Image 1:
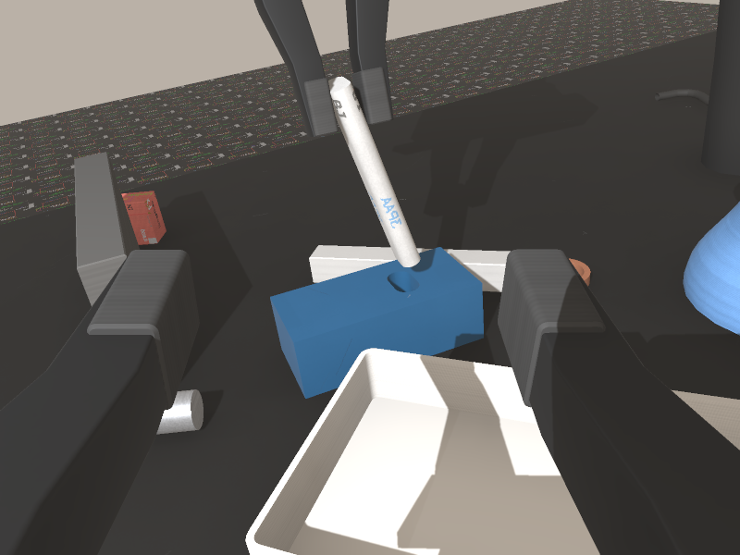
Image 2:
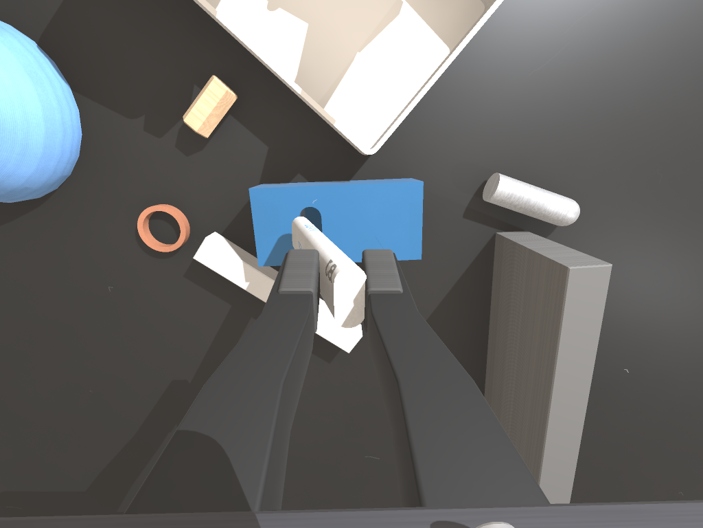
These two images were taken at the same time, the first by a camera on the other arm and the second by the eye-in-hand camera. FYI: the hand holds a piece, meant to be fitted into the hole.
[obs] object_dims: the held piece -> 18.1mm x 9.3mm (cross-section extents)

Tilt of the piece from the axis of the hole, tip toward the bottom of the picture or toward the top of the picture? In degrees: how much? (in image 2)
Down, 0.4 degrees

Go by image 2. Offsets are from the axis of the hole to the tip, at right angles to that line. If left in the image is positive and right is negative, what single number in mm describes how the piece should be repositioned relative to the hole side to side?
-4.2 mm

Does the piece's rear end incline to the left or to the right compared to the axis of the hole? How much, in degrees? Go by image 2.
Right, 15.0 degrees

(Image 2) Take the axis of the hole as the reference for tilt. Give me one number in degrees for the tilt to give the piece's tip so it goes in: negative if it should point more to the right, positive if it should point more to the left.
-15.0°

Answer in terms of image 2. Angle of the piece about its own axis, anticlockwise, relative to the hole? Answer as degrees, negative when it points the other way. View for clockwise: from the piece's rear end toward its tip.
-2.5

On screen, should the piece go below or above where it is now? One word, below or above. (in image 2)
above

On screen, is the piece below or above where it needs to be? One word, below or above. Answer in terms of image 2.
below
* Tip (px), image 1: (407, 257)
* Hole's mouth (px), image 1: (403, 281)
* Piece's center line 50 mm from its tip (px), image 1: (370, 166)
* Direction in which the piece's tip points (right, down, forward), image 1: [0.35, 0.76, 0.55]
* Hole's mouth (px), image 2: (310, 226)
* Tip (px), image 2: (301, 234)
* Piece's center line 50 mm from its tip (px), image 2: (321, 260)
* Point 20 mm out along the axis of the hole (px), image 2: (307, 233)
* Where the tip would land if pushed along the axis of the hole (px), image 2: (303, 229)
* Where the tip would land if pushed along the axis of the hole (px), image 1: (409, 277)
